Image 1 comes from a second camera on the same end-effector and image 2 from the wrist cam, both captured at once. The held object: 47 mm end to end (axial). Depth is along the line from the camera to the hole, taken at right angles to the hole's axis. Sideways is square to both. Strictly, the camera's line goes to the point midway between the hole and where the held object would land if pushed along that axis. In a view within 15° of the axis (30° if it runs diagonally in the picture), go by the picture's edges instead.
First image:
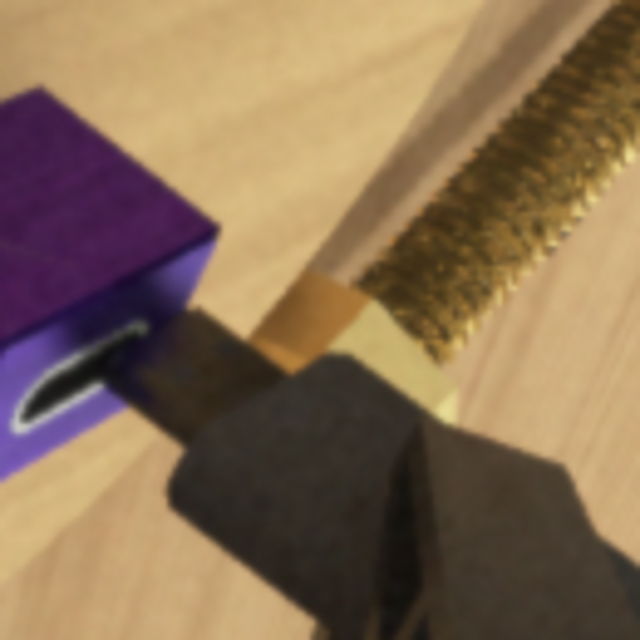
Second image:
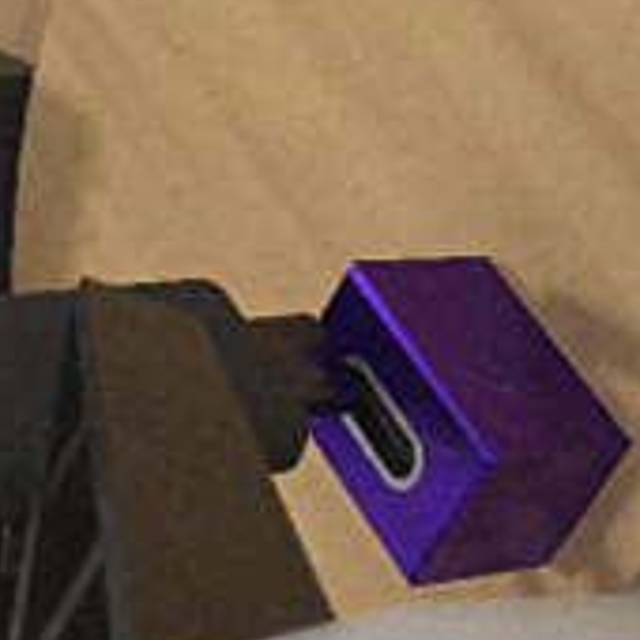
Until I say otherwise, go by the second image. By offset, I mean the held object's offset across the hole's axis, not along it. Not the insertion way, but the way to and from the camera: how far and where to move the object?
3 mm closer to the camera
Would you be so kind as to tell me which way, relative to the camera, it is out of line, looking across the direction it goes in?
Away from the camera
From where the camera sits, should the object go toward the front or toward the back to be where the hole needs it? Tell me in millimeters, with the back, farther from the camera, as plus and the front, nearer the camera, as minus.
-3 mm
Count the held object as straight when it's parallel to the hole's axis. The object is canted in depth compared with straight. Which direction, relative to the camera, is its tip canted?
Toward the camera
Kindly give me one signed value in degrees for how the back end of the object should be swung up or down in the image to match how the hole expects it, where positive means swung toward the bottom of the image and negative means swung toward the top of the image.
-1.6°
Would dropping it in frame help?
Yes
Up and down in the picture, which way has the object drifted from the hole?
Up
